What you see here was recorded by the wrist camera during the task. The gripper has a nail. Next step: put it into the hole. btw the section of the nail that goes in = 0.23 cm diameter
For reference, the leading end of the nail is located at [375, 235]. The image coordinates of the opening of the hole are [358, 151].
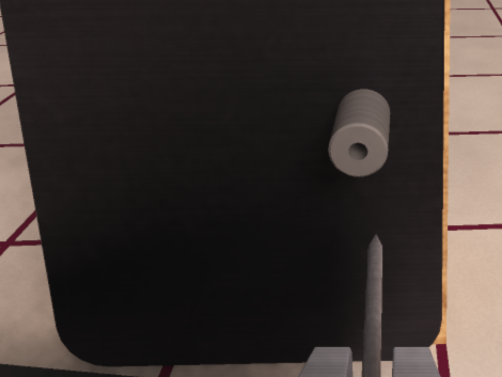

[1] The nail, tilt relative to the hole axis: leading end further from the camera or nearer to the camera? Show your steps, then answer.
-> Leading end at [375, 235]
20 mm back along its center line: [372, 324]
If it were straight, that would be at [368, 330]
The difference has a component of 5.7 px nearer to the camera
At about 6.37 px/mm, that's 5.7 / 6.37 = 0.9 mm
Its tail end leans asin(0.9 / 20) = 3° that way, so its leading end points further from the camera
=> further
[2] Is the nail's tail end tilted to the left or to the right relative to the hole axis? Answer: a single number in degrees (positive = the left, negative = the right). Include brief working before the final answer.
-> Leading end at [375, 235]
20 mm back along its center line: [372, 324]
If it were straight, that would be at [368, 330]
The difference has a component of 3.5 px to the right
At about 7.59 px/mm, that's 3.5 / 7.59 = 0.5 mm
Its tail end leans asin(0.5 / 20) = 1° that way, so its leading end points to the left
=> -1
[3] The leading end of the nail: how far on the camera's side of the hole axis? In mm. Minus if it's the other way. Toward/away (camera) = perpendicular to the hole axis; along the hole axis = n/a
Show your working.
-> Leading end at [375, 235], hole at [358, 151]
Gap along the axis ≈ 1.3 mm
Pushed straight in, it lands at [376, 230]
Its miss has a component of 77.0 px further from the camera
Scale that way ≈ 5.49 px/mm
Offset = 77.0 / 5.49 = 14.0 mm
=> -14.0
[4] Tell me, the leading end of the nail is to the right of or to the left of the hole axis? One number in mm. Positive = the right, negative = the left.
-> +4.3
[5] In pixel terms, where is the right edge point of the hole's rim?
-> [367, 152]
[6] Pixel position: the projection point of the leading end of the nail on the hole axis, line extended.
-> [357, 155]
